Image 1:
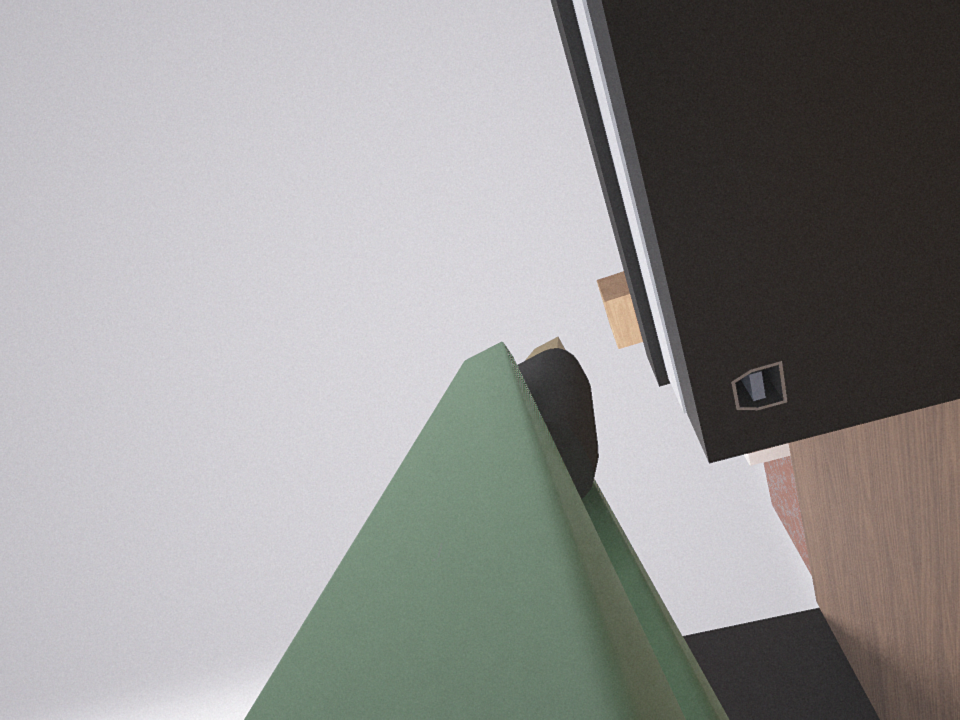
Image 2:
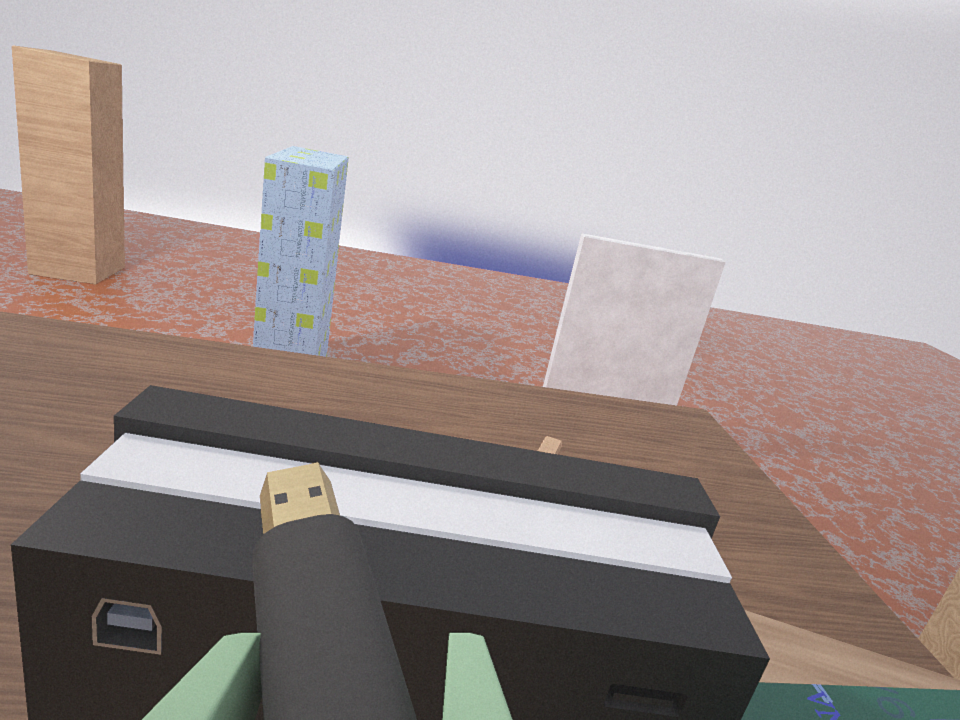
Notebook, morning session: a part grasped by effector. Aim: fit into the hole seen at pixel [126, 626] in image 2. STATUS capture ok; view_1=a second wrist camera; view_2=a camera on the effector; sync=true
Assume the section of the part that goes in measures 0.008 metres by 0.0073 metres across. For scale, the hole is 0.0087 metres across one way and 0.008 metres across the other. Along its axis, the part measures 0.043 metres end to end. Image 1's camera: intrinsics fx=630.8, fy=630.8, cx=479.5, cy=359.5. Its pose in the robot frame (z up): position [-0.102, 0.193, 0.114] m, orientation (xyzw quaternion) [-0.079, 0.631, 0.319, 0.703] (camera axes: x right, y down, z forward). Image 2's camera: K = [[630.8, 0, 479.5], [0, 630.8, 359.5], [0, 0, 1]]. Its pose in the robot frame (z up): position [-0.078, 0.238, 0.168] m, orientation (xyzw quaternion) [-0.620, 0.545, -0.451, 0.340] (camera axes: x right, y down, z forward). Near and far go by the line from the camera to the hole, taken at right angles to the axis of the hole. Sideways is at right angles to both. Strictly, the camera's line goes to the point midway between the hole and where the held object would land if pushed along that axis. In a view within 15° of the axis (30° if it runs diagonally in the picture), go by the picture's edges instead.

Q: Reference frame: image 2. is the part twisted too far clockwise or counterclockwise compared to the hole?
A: counterclockwise

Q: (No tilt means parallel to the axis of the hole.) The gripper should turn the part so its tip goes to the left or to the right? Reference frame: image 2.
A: So the tip goes to the right.

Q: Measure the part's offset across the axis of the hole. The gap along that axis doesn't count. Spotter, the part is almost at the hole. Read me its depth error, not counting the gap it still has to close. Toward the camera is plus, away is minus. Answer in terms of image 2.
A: +41 mm

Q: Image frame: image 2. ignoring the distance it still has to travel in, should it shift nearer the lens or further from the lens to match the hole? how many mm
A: further from the lens, 41 mm

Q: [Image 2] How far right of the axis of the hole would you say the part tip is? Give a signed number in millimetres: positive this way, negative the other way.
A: 10
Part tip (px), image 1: (550, 367)
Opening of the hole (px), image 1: (759, 388)
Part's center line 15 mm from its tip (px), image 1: (547, 392)
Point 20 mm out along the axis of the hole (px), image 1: (805, 462)
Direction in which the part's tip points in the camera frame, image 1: [0.14, -0.23, 0.96]
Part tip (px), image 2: (296, 492)
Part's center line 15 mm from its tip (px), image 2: (313, 582)
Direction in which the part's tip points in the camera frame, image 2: [-0.35, -0.40, 0.85]
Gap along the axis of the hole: 9 mm
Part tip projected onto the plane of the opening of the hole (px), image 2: (314, 453)
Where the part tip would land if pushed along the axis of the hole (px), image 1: (545, 339)
